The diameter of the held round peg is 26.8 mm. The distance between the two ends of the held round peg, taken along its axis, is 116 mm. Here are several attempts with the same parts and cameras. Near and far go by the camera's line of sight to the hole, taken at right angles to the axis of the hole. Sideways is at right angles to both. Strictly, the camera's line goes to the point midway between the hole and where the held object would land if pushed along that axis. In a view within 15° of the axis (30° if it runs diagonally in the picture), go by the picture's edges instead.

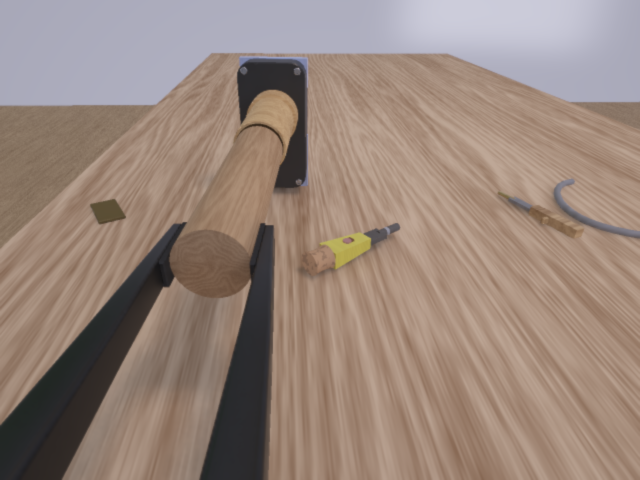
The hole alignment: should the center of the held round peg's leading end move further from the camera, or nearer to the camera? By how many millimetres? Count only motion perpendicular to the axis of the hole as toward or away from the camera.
Nearer, 0.2 mm
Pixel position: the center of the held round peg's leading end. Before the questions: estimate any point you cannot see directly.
(258, 150)
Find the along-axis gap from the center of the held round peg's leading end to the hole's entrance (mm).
3.6 mm

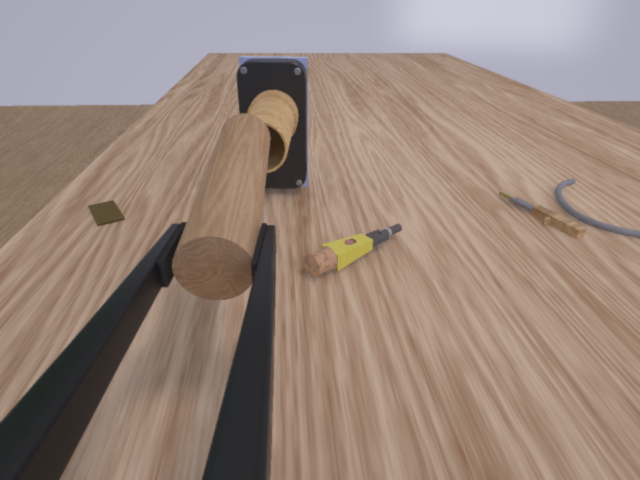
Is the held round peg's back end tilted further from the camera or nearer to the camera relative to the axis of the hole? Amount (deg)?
Further, 2.2 degrees
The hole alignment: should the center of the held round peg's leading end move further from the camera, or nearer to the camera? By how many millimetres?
Further, 2.2 mm
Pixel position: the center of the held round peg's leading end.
(245, 137)
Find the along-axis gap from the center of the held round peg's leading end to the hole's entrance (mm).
1.5 mm

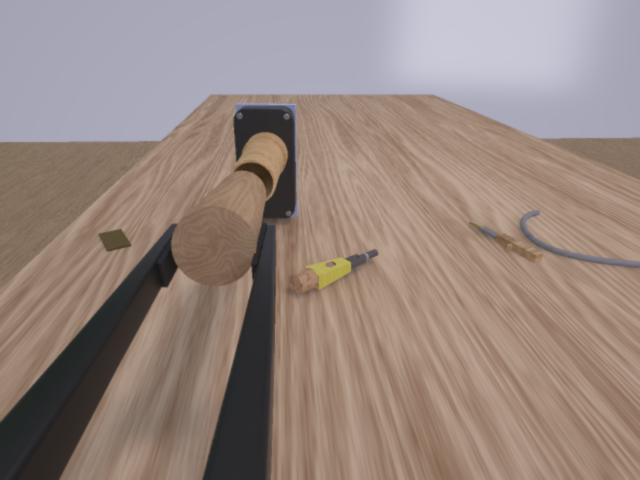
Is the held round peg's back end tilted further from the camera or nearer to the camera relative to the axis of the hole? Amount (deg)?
Nearer, 12.7 degrees
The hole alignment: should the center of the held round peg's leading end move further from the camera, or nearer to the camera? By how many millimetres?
Further, 2.5 mm
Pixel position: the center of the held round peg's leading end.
(243, 193)
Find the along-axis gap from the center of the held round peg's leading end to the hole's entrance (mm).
29.9 mm

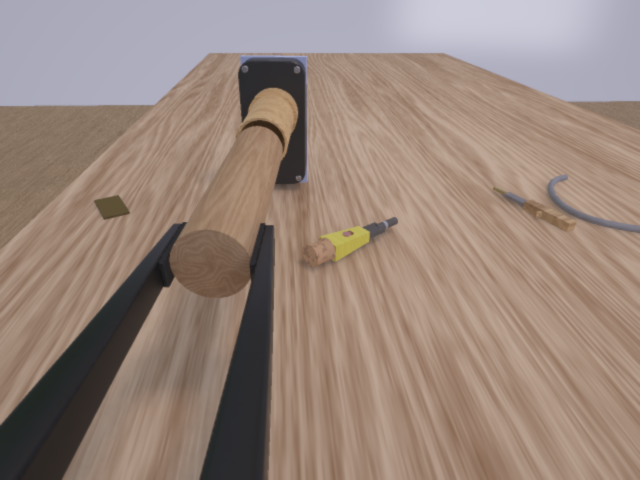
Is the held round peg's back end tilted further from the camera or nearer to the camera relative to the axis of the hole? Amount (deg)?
0.0 degrees
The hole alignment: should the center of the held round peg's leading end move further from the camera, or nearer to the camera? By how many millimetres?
0.0 mm
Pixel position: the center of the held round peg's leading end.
(258, 150)
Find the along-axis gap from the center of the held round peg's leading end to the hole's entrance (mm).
11.7 mm

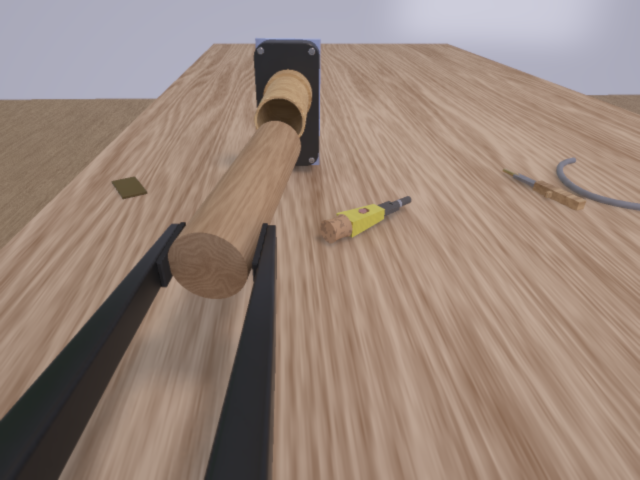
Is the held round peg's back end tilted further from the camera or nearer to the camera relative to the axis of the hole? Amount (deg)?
Further, 3.1 degrees
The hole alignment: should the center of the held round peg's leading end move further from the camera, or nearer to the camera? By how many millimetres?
Nearer, 5.6 mm
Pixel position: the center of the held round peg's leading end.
(276, 144)
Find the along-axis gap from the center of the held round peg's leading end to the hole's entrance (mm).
24.3 mm

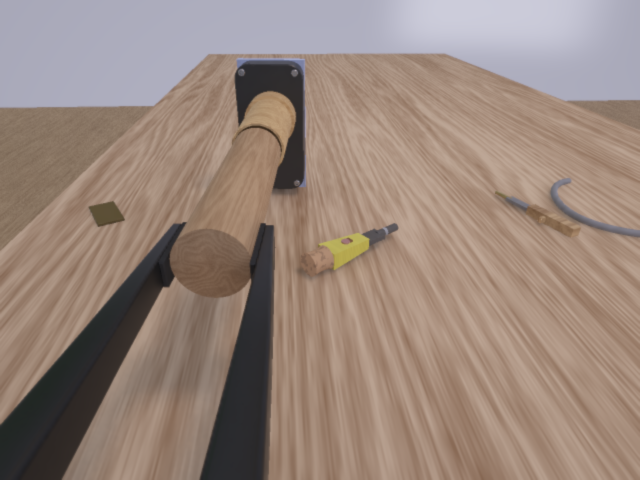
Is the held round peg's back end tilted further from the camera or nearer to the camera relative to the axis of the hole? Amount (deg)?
Nearer, 0.8 degrees
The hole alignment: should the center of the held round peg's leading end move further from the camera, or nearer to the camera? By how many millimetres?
0.0 mm
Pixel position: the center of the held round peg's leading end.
(256, 151)
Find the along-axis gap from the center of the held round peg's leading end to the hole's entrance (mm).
4.1 mm

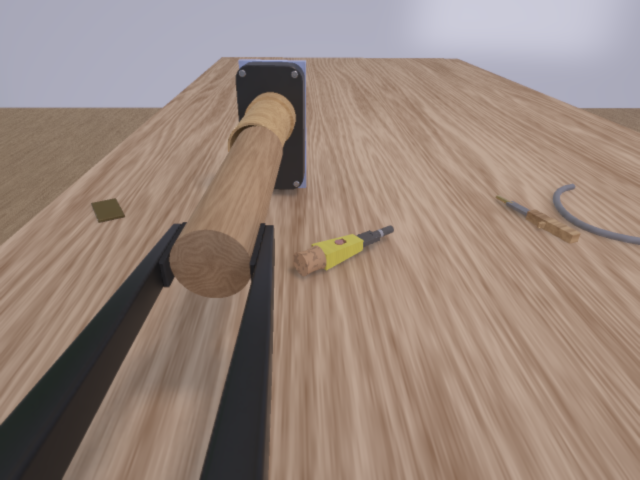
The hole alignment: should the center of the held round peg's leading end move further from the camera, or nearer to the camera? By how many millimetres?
Further, 3.4 mm
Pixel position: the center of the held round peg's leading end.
(258, 150)
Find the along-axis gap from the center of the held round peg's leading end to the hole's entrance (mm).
6.3 mm

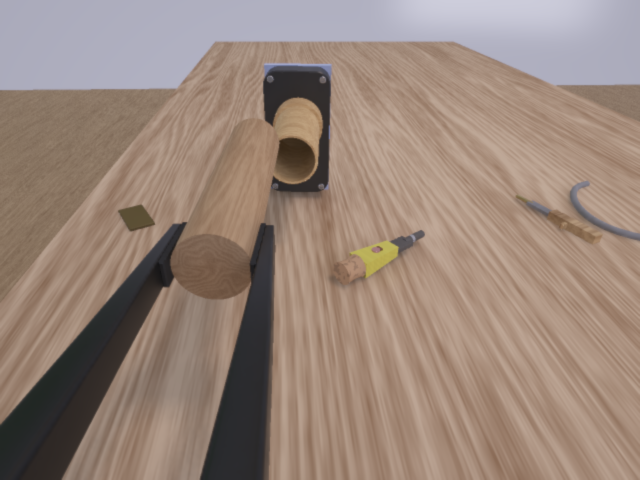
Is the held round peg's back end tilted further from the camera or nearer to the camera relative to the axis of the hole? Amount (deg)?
Further, 0.3 degrees
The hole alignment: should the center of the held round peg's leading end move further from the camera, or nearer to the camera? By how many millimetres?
Further, 6.2 mm
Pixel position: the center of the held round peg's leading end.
(255, 142)
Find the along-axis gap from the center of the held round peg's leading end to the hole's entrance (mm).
5.6 mm
